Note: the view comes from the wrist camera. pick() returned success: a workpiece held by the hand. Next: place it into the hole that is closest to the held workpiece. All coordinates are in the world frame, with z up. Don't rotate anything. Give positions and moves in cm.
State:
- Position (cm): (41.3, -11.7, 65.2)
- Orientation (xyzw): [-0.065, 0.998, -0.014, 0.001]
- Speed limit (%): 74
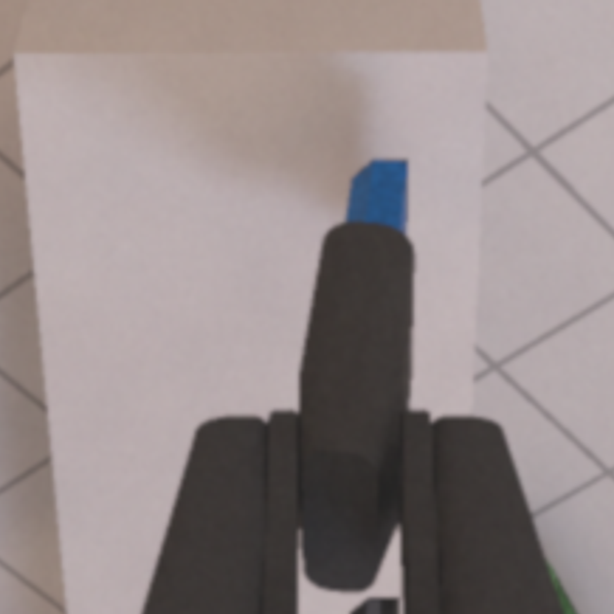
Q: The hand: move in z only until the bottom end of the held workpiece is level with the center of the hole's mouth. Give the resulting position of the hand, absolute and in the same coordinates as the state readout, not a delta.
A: (41.3, -11.7, 64.6)

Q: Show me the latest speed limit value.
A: 74%

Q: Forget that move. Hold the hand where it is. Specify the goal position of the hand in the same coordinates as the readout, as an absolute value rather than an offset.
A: (41.3, -11.7, 65.2)
